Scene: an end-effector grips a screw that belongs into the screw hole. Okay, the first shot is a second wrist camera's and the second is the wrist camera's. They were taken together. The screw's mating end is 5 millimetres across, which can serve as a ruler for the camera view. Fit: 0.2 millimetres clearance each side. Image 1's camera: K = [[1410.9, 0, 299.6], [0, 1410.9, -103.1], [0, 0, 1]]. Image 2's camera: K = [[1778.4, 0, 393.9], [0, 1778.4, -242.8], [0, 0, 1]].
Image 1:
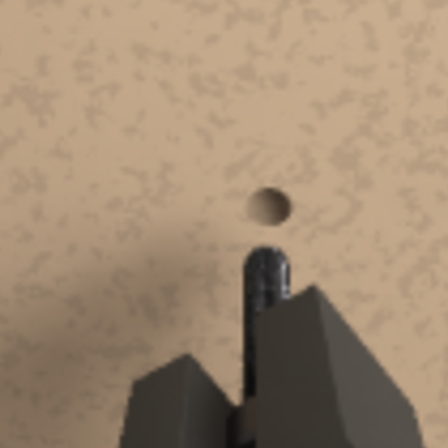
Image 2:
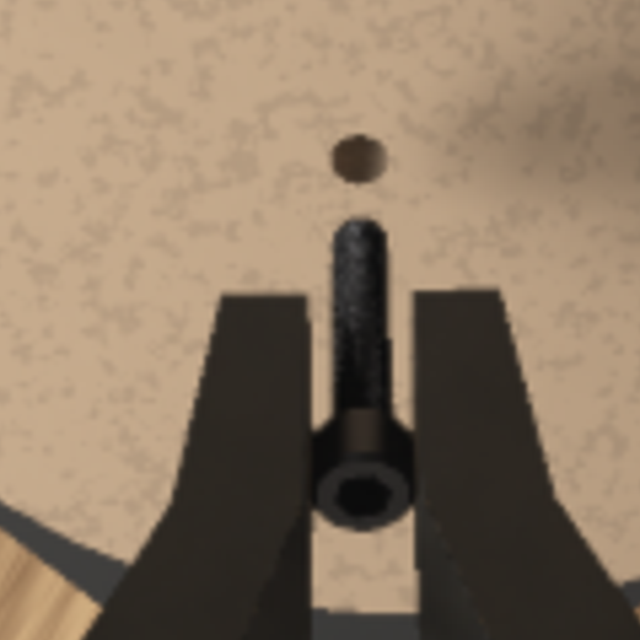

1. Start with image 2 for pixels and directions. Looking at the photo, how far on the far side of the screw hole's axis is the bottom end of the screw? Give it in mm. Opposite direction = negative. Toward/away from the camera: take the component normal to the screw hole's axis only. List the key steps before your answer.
Image 2: tip at (360, 238), screw hole at (359, 159)
Image 1: tip at (266, 262), screw hole at (268, 207)
Let g be the gap along the axis, d the offset away from image 2's camera, and s the offset to the right in image 2
s ≈ 0.1 mm
In image 2 it looks 6.7 mm out along the axis: 0.58 g + 0.82 d = 6.7
In image 1 it looks 5.8 mm out along the axis: 0.58 g - 0.7 d + 0.41 s = 5.8
Solving: g = 10.7 mm, d = 0.6 mm
Answer: 0.6
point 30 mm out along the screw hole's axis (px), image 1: (275, 392)
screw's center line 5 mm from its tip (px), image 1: (266, 292)
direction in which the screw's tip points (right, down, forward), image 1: [-0.03, -0.39, 0.92]
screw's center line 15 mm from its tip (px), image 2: (361, 359)
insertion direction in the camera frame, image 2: [-0.01, -0.38, 0.92]
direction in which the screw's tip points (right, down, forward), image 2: [-0.03, -0.39, 0.92]
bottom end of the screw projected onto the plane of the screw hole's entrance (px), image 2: (360, 166)
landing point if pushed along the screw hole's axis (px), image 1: (264, 204)
